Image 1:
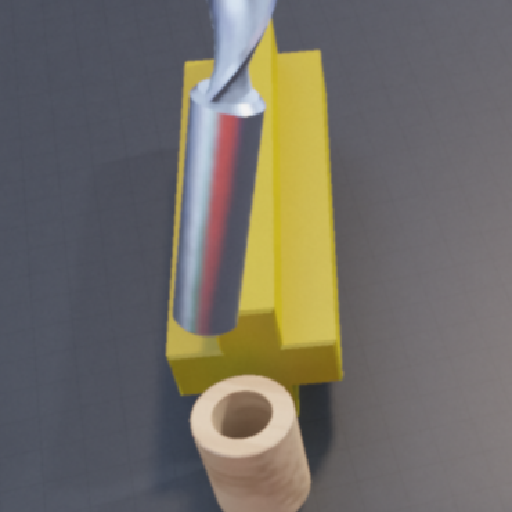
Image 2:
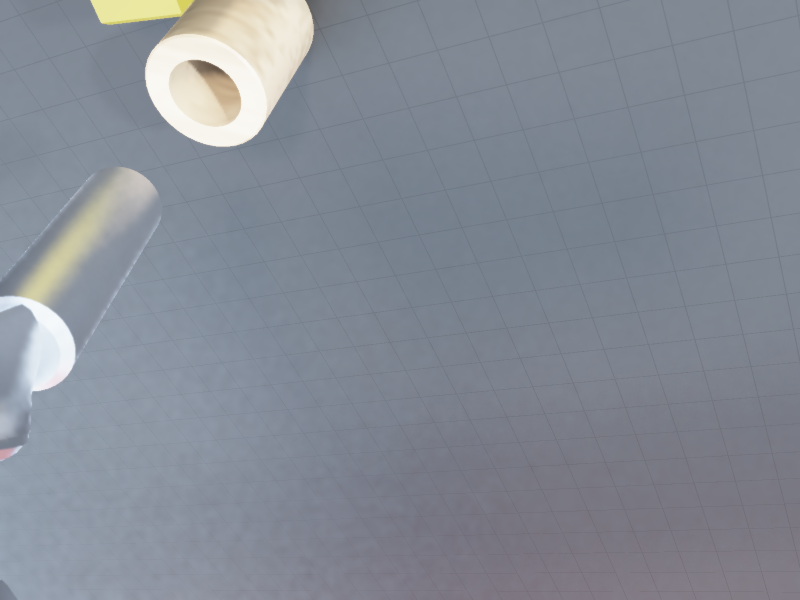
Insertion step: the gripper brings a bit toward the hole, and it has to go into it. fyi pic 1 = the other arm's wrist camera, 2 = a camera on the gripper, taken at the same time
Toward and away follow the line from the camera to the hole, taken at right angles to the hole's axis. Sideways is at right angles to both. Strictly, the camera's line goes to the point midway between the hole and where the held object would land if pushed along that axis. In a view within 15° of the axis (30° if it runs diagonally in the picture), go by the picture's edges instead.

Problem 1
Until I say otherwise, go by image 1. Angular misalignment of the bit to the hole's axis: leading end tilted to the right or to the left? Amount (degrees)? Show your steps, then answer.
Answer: Leading end at (204, 322)
50 mm back along its center line: (231, 63)
If it were straight, that would be at (134, 97)
The difference has a component of 104.9 px to the right
At about 6.4 px/mm, that's 104.9 / 6.4 = 16.4 mm
Its tail end leans asin(16.4 / 50) = 19° that way, so its leading end points to the left
Answer: Left, 19 degrees
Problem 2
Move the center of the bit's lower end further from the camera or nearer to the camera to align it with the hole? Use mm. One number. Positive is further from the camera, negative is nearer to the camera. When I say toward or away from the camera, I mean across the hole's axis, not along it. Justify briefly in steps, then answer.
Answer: Image 1: leading end at (204, 322), hole at (242, 414)
Image 2: leading end at (123, 202), hole at (204, 94)
Let g be the gap along the axis, d the offset away from image 1's camera, and s the offset to the right in image 1
s ≈ -1.8 mm
In image 1 it looks 18.9 mm out along the axis: 0.64 g + 0.77 d = 18.9
In image 2 it looks 20.9 mm out along the axis: 0.65 g - 0.34 d - 0.68 s = 20.9
Solving: g = 30.0 mm, d = -0.4 mm
Answer: 0.4
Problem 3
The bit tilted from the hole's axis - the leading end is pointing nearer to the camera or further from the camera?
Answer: Nearer
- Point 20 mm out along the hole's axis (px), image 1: (223, 353)
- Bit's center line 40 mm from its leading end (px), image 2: (32, 327)
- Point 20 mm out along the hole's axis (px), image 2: (157, 159)
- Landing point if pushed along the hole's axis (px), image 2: (198, 98)
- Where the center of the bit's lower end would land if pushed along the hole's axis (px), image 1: (234, 417)
